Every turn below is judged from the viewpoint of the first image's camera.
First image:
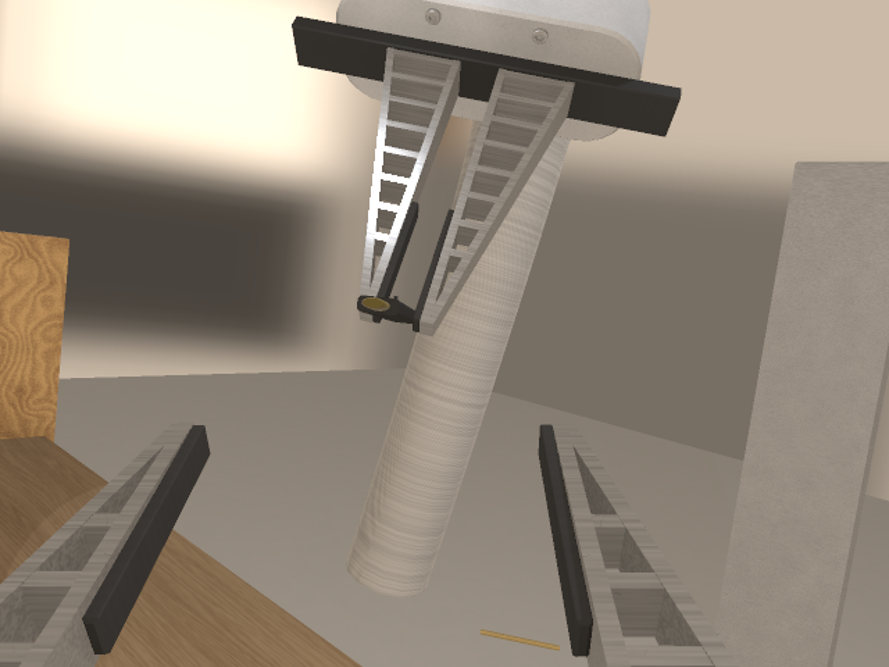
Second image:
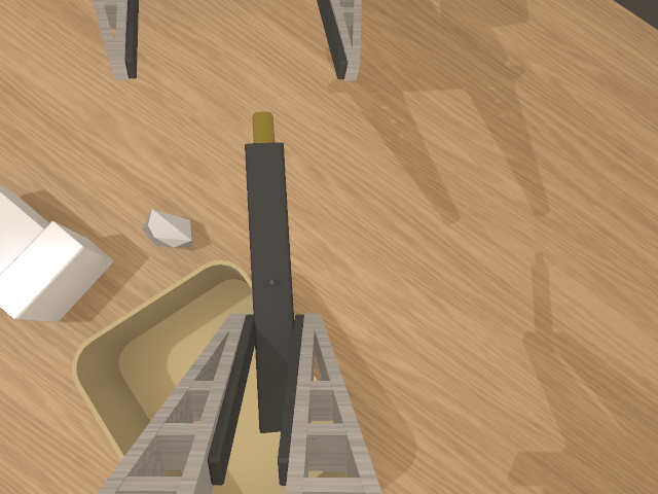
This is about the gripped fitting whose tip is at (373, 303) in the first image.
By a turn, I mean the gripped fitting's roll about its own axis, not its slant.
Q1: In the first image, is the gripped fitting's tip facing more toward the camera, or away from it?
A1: Toward
